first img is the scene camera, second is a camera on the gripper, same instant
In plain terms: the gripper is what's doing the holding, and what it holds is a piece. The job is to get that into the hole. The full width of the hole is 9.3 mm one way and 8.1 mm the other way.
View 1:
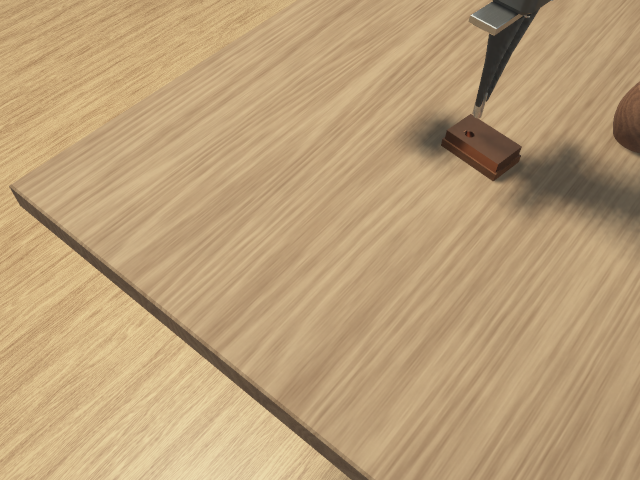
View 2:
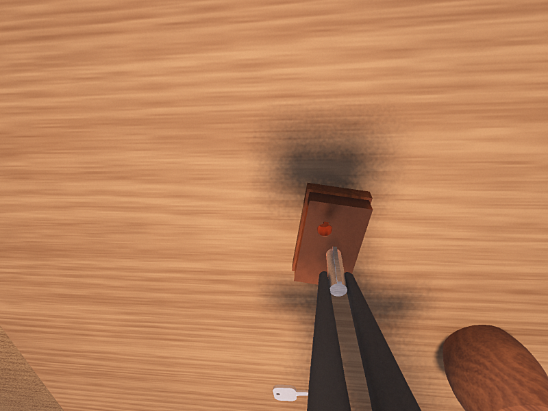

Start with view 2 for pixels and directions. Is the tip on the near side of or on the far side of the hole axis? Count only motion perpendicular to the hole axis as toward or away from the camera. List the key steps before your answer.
View 2: tip at (333, 254), hole at (324, 230)
View 1: tip at (477, 115), hole at (469, 134)
Let g be the gap along the axis, d the offset away from view 2's camera, and s the offset to the right in view 2
s ≈ 3.1 mm
In view 2 it looks 12.2 mm out along the axis: 0.56 g + 0.83 d - 0.01 s = 12.2
In view 1 it looks 16.7 mm out along the axis: 0.76 g - 0.15 d + 0.63 s = 16.7
Solving: g = 19.7 mm, d = 1.5 mm
Final answer: Far side

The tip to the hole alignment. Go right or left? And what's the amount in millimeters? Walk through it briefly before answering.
Tip at (333, 254), hole at (324, 230)
Gap along the axis ≈ 19.7 mm
Pushed straight in, it lands at (330, 232)
Its miss has a component of 5.6 px right
Scale that way ≈ 1.82 px/mm
Offset = 5.6 / 1.82 = 3.1 mm
Final answer: Left, 3.1 mm

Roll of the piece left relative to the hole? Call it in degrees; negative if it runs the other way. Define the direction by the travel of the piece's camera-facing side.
6

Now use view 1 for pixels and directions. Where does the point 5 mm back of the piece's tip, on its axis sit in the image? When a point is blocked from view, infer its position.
(478, 111)

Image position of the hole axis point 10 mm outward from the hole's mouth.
(472, 125)

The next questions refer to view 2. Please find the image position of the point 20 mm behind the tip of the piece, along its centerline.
(337, 283)

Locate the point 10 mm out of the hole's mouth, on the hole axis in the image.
(325, 241)

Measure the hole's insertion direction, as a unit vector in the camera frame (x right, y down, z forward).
[0.09, -0.48, 0.87]

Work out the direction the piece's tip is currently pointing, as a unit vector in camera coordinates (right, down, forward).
[0.09, -0.48, 0.87]

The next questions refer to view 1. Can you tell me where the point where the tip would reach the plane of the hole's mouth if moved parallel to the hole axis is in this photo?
(472, 132)
